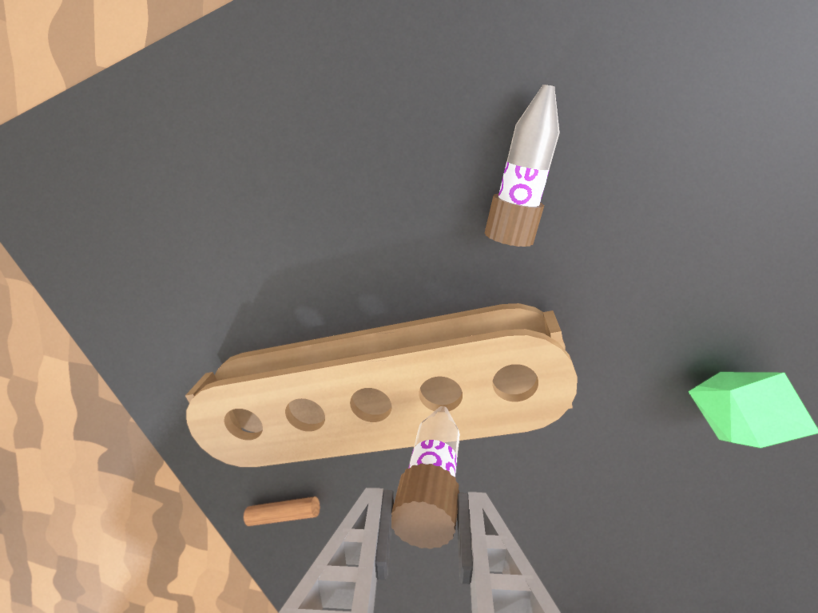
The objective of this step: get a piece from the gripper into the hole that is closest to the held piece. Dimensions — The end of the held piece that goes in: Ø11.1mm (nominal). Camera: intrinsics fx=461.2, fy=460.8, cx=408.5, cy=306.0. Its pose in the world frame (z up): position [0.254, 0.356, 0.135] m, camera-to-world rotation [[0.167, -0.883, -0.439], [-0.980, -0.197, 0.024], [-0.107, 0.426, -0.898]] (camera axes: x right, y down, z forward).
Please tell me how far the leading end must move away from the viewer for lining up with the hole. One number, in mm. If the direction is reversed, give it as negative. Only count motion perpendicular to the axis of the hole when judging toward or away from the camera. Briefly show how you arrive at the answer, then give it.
Leading end at (442, 410), hole at (440, 394)
Gap along the axis ≈ 7.3 mm
Pushed straight in, it lands at (443, 394)
Its miss has a component of 0.2 px toward the viewer
Scale that way ≈ 2.74 px/mm
Offset = 0.2 / 2.74 = 0.1 mm
Answer: 0.1

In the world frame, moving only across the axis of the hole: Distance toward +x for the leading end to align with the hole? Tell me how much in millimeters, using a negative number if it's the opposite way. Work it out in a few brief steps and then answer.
Move to the right ≈ -0.9 mm, along [0.14, -0.99, 0.00]
Move away from the viewer ≈ 0.1 mm, along [-0.99, -0.14, 0.00]
x: -0.9 × 0.14 + 0.1 × -0.99 = -0.2 mm
Answer: -0.2

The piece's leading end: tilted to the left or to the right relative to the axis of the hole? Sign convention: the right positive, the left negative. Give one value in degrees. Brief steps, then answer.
Leading end at (442, 410)
30 mm back along its center line: (428, 491)
If it were straight, that would be at (437, 493)
The difference has a component of 9.1 px to the left
At about 4.43 px/mm, that's 9.1 / 4.43 = 2.1 mm
Its tail end leans asin(2.1 / 30) = 4° that way, so its leading end points to the right
Answer: 4

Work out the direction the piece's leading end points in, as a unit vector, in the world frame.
[0.01, -0.07, -1.00]

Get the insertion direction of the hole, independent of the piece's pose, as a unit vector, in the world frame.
[0.00, 0.00, -1.00]

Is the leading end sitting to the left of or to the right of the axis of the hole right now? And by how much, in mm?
right, 0.9 mm

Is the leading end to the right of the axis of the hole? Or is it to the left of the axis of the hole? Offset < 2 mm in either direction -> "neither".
neither

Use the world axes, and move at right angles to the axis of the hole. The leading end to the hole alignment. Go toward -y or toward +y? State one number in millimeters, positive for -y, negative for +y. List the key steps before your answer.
Move to the right ≈ -0.9 mm, along [0.14, -0.99, 0.00]
Move away from the viewer ≈ 0.1 mm, along [-0.99, -0.14, 0.00]
y: -0.9 × -0.99 + 0.1 × -0.14 = 0.9 mm
Answer: -0.9

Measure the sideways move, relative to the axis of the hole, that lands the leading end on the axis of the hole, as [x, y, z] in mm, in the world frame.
[-0.2, 0.9, 0.0]
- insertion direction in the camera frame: [0.11, -0.43, 0.90]
